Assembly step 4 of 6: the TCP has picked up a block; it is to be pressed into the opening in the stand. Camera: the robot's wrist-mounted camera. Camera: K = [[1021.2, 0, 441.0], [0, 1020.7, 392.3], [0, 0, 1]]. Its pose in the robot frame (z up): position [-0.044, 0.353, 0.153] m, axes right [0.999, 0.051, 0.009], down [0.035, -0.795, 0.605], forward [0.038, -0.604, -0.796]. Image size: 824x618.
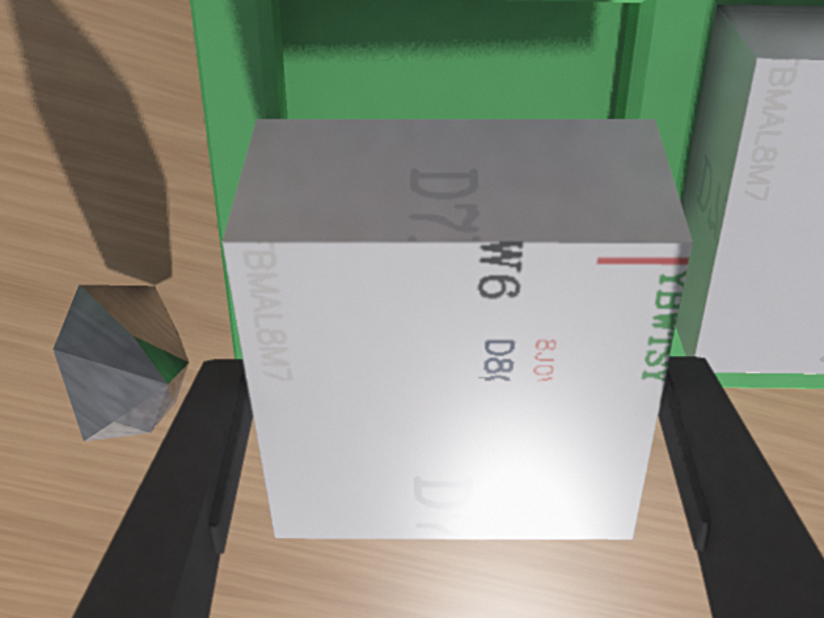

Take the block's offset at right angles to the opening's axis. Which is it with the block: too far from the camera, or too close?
Too far from the camera, 5 mm.

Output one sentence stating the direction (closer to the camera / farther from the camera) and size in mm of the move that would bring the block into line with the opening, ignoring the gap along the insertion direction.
Move it 5 mm closer to the camera.

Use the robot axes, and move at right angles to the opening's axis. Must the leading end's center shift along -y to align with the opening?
no

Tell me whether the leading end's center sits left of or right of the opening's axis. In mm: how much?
0 mm

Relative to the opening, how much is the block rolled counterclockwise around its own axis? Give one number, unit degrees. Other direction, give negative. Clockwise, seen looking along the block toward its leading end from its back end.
1

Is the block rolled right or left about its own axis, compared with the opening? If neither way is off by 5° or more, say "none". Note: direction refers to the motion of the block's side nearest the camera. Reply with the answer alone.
none

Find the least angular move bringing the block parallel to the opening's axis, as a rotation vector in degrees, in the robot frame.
[-6, 0, 0]

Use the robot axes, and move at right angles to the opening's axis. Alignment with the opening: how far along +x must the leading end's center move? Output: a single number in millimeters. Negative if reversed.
0

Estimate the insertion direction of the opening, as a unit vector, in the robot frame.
[0.00, 0.00, -1.00]

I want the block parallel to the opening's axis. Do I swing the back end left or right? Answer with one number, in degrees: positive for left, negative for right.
-1

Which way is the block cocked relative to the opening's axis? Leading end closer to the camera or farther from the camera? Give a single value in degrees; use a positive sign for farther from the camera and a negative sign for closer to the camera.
-6

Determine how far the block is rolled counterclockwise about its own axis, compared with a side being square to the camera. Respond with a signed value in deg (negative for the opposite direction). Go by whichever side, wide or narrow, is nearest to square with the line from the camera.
-1
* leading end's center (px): [454, 279]
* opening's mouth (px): [451, 175]
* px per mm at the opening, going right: 6.8
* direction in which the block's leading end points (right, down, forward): [0.00, -0.68, 0.73]
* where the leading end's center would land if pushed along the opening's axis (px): [451, 208]
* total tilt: 6°
